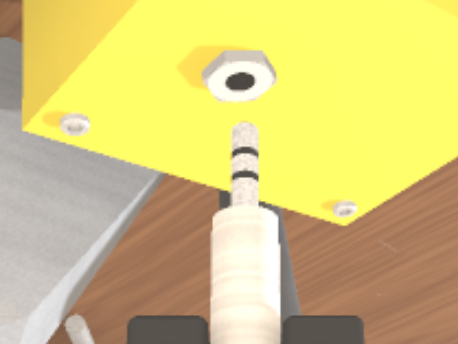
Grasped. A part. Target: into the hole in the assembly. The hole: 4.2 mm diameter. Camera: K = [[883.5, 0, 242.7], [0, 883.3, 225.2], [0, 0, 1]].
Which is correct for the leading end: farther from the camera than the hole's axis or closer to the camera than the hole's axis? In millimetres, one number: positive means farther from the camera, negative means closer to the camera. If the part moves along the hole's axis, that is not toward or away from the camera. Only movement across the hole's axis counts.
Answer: 0.1

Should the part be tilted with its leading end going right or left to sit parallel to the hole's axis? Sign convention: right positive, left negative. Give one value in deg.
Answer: -6

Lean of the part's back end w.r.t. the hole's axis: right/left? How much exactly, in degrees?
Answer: left, 6 degrees
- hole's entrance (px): (240, 81)
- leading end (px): (244, 126)
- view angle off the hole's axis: 53 degrees
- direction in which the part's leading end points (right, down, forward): [0.00, -0.89, 0.46]
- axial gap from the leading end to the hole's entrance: 7.3 mm
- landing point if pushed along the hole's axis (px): (239, 82)
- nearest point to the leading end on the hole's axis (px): (246, 126)
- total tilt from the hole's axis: 6 degrees
